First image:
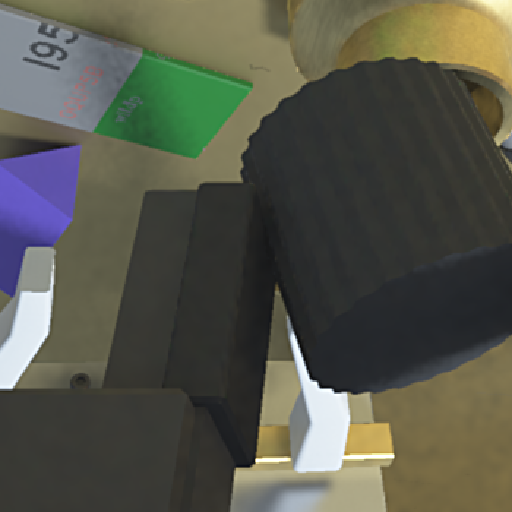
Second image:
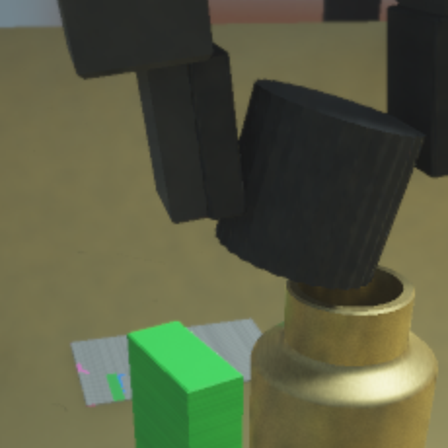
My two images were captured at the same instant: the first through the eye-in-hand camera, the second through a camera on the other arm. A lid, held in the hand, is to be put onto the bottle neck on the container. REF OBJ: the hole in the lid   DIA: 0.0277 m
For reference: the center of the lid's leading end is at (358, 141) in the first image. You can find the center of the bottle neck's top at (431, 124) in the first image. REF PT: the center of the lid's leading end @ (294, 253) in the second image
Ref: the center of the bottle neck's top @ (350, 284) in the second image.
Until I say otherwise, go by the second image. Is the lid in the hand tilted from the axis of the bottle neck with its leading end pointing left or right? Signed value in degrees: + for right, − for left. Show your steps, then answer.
Leading end at (294, 253)
20 mm back along its center line: (325, 156)
If it were straight, that would be at (298, 153)
The difference has a component of 26.1 px right
At about 5.28 px/mm, that's 26.1 / 5.28 = 4.9 mm
Its back end leans asin(4.9 / 20) = 14° that way, so its leading end points left
Final answer: -14
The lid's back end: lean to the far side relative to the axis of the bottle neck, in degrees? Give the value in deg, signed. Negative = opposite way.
5
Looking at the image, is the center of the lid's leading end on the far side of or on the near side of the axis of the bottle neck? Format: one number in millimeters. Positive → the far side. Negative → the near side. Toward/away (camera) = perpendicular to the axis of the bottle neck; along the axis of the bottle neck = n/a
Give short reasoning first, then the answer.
The second image: leading end at (294, 253), bottle neck at (350, 284)
The first image: leading end at (358, 141), bottle neck at (431, 124)
Let g be the gap along the axis, d the offset away from the second image's camera, and s the offset to the right in the second image
s ≈ -11.8 mm
In the second image it looks 5.3 mm out along the axis: 0.92 g + 0.4 d + 0.02 s = 5.3
In the first image it looks 0.9 mm out along the axis: 0.8 g - 0.54 d + 0.25 s = 0.9
Solving: g = 5.5 mm, d = 1.1 mm
Final answer: 1.1
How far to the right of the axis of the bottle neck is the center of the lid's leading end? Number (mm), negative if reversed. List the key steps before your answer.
Leading end at (294, 253), bottle neck at (350, 284)
Gap along the axis ≈ 5.5 mm
Pushed straight on, it lands at (292, 278)
Its miss has a component of 57.7 px left
Scale that way ≈ 4.88 px/mm
Offset = 57.7 / 4.88 = 11.8 mm
Final answer: -11.8
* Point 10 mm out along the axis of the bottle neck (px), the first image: (439, 181)
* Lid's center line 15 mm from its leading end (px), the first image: (396, 229)
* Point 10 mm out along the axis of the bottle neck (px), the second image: (354, 237)
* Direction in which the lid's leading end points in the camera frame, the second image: [-0.27, 0.84, 0.46]
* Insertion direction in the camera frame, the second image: [-0.02, 0.85, 0.53]
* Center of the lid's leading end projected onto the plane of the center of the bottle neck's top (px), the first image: (355, 110)
